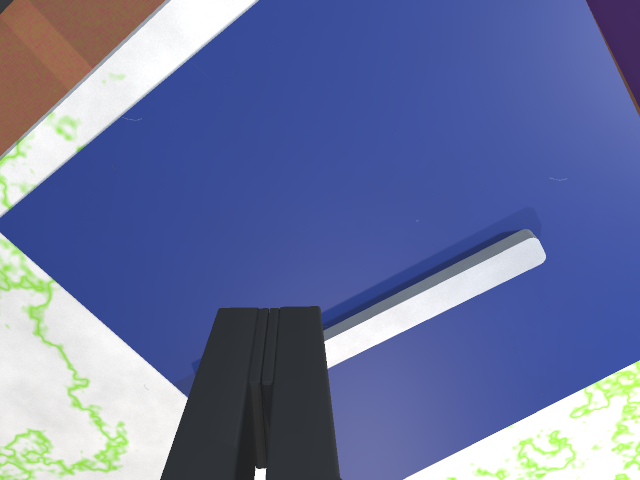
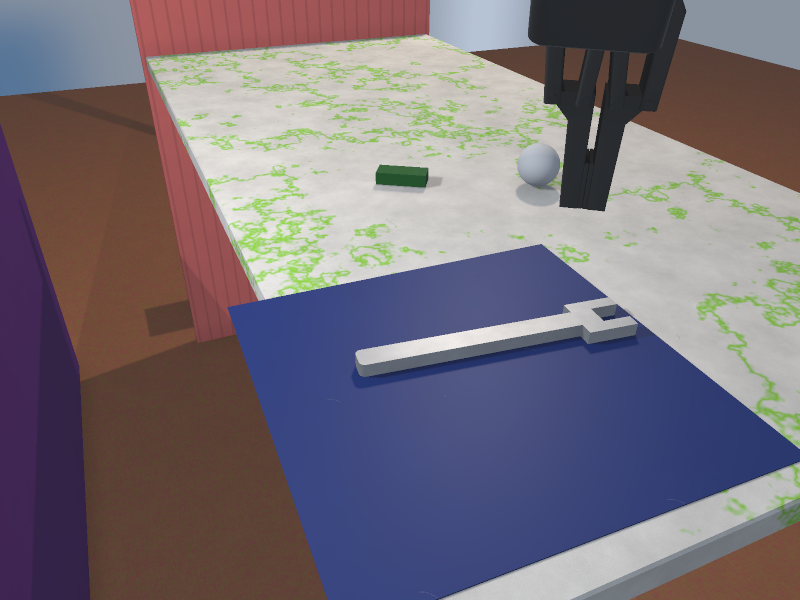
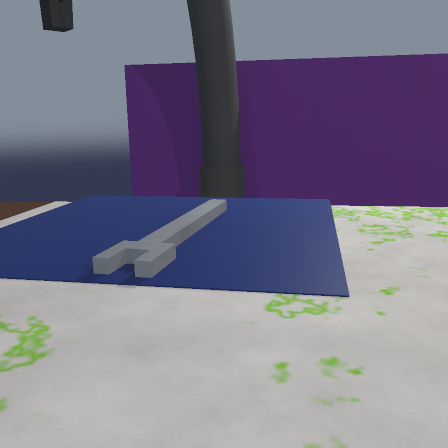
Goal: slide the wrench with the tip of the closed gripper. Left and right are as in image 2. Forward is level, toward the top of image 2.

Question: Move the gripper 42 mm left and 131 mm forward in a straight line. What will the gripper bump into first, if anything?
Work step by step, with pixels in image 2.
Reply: Path of the gripper's tip: (582, 200) to (479, 123)
Height above the table: 206 mm to 206 mm
Nothing is in the way.
Answer: Nothing
